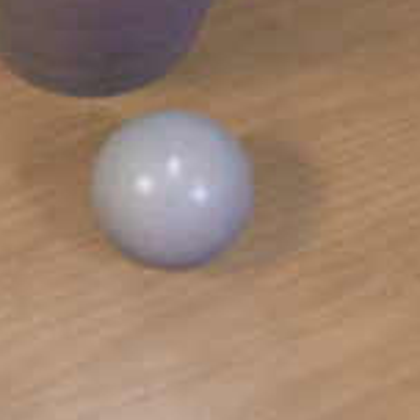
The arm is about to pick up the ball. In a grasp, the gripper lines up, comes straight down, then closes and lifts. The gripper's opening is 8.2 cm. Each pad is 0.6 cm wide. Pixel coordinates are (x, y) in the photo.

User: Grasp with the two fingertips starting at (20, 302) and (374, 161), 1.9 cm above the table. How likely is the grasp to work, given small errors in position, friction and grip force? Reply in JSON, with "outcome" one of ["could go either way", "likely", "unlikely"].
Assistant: {"outcome": "could go either way"}
